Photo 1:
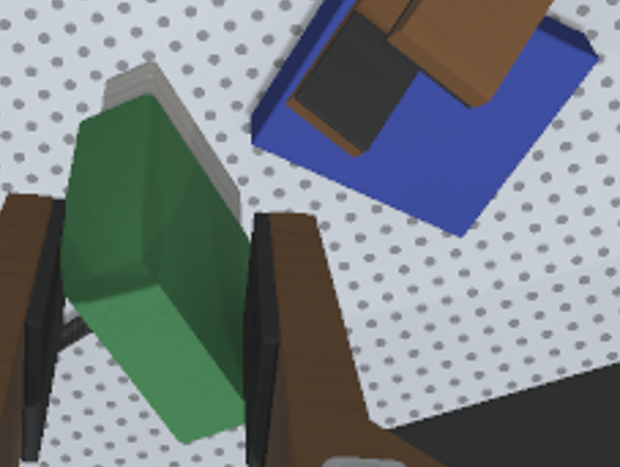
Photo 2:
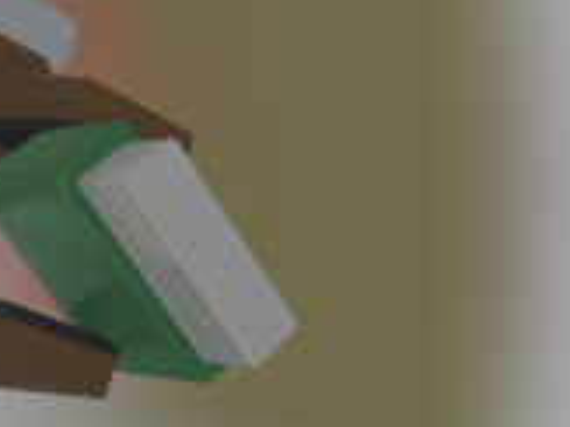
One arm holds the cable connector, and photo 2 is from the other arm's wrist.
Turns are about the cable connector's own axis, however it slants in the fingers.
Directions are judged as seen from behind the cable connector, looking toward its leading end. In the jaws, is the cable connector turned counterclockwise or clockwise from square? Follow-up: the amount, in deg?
Counterclockwise, 31.9°
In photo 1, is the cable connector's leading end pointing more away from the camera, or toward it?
Away
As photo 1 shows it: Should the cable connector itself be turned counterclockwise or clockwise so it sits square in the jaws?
Clockwise
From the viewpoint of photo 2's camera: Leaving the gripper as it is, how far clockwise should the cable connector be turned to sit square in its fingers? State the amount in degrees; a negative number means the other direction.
-31.9
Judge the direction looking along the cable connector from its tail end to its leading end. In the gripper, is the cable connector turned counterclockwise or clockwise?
Counterclockwise
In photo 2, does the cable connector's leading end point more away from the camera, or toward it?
Toward
